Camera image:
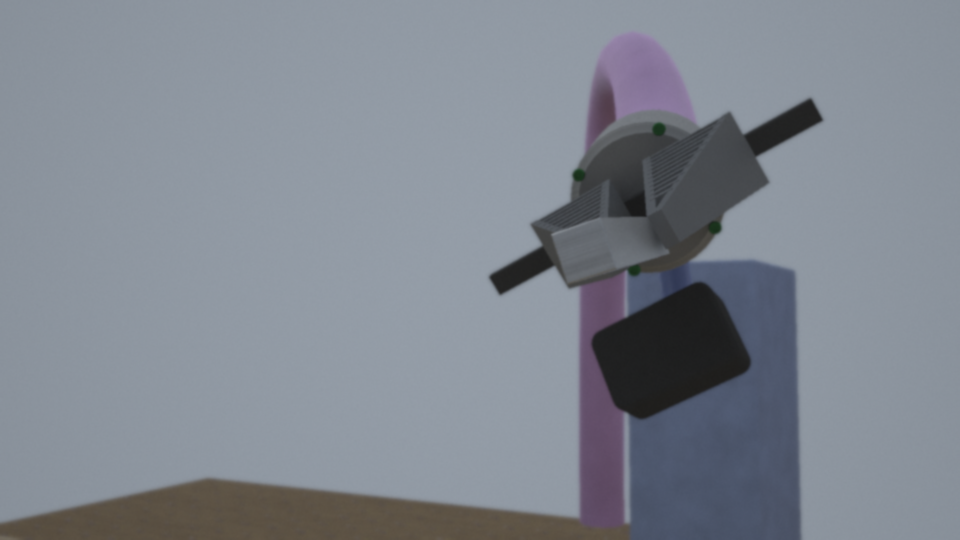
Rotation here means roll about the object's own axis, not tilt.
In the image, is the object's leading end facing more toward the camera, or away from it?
Toward
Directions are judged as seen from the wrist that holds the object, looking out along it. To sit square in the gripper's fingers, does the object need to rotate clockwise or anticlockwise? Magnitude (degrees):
Clockwise, 9.8 degrees
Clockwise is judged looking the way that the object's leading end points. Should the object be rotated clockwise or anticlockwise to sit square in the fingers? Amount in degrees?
Clockwise, 9.8 degrees
